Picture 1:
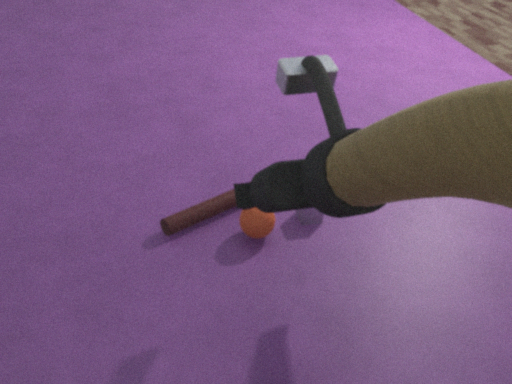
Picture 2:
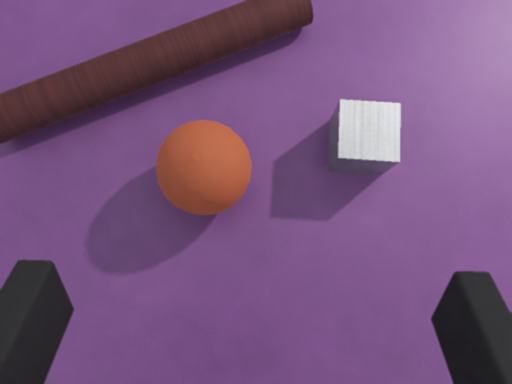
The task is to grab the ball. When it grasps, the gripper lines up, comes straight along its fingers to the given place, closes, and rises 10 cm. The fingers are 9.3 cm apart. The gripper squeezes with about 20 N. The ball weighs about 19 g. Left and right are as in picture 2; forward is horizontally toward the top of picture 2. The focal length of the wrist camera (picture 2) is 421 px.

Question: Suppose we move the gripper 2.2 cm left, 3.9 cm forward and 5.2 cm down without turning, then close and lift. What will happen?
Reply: It slips out of the fingers as they lift.

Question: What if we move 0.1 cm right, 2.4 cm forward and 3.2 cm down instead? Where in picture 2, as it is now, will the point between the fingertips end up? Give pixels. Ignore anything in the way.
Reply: (256, 211)

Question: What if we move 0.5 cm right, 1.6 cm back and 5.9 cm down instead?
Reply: (267, 324)

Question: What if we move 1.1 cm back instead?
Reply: (253, 337)

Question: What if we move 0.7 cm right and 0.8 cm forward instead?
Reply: (282, 258)
